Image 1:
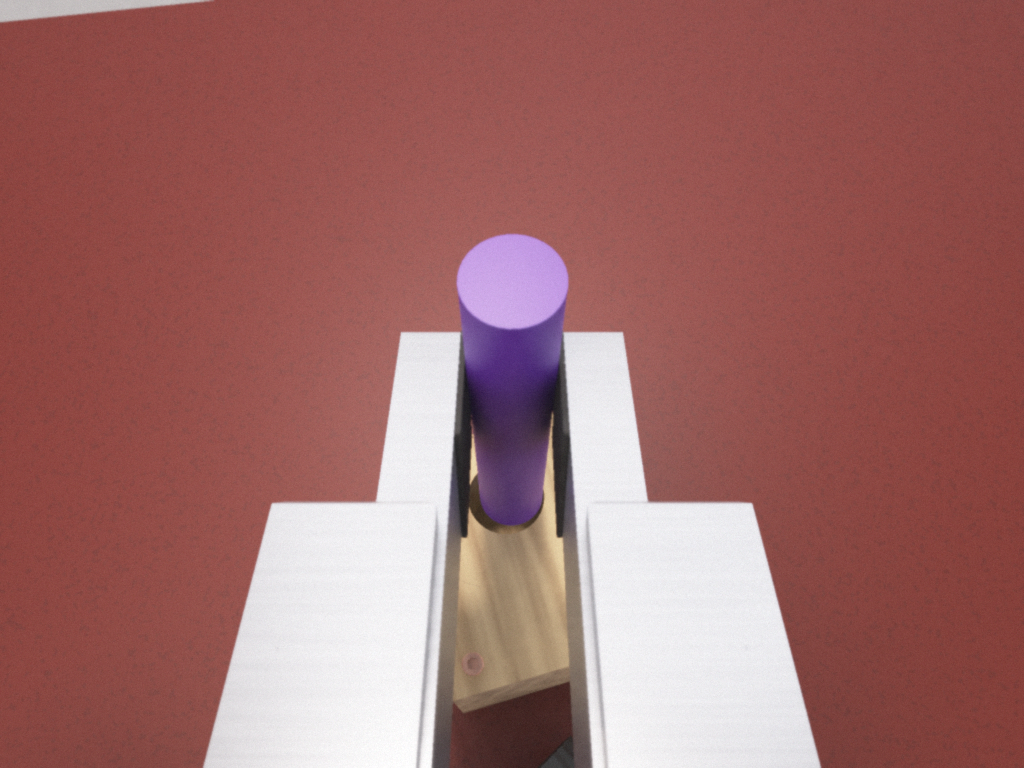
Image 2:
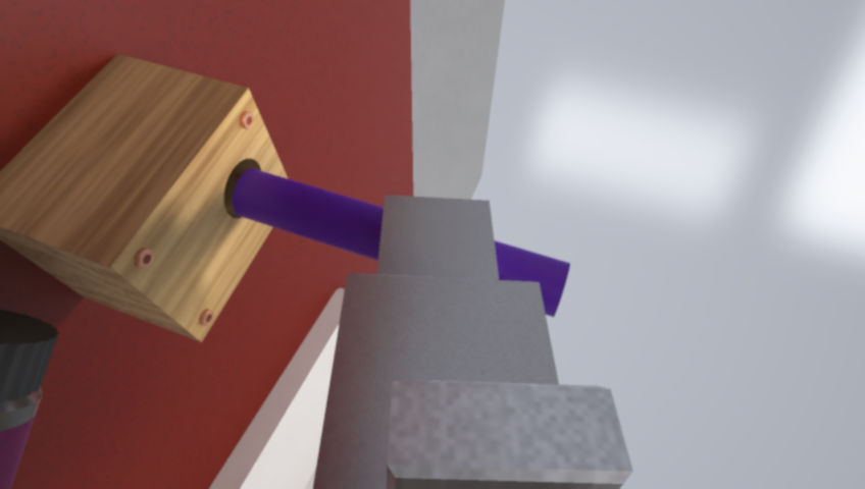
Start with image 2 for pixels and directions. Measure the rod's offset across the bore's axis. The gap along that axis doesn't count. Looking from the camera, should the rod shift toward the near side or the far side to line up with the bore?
Near side
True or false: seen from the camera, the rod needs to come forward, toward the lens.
True
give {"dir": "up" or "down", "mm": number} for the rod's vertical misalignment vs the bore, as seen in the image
{"dir": "down", "mm": 0.8}
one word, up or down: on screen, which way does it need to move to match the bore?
up
